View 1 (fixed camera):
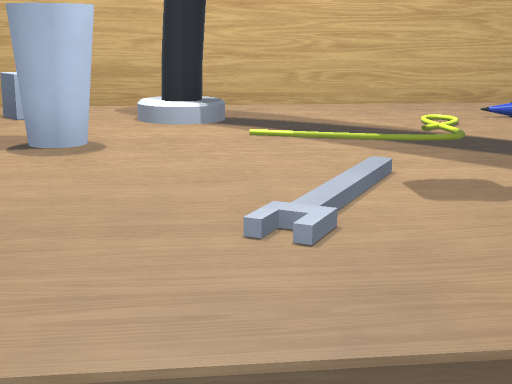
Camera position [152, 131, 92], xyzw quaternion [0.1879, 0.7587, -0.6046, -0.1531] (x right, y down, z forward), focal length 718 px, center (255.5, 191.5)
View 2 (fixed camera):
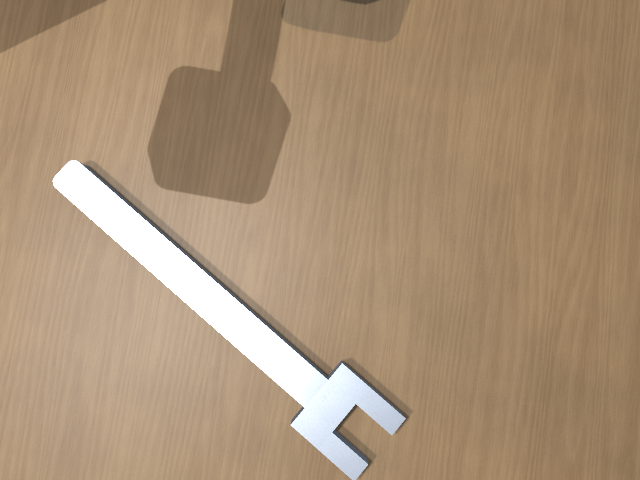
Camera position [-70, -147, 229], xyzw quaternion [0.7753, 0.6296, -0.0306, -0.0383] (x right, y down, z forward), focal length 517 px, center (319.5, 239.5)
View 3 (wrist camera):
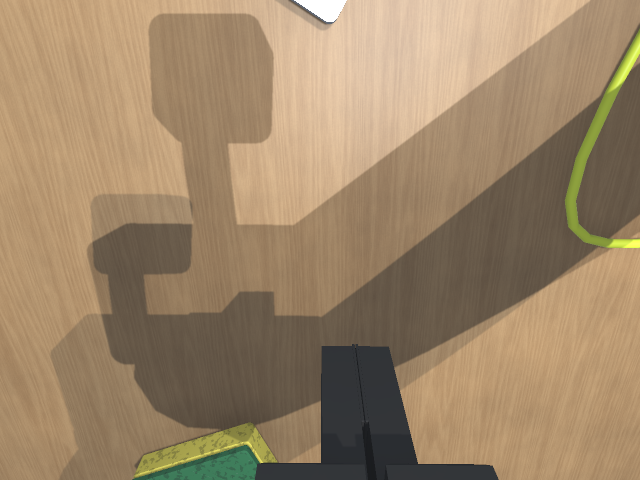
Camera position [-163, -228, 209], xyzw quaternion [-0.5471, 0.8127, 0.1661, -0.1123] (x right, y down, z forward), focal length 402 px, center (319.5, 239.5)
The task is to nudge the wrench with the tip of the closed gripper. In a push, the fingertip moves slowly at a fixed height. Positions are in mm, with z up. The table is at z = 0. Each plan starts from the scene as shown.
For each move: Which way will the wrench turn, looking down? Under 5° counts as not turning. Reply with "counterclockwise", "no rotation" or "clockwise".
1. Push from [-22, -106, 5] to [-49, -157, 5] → no rotation
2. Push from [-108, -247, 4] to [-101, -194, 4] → clockwise
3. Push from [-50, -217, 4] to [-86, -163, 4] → clockwise
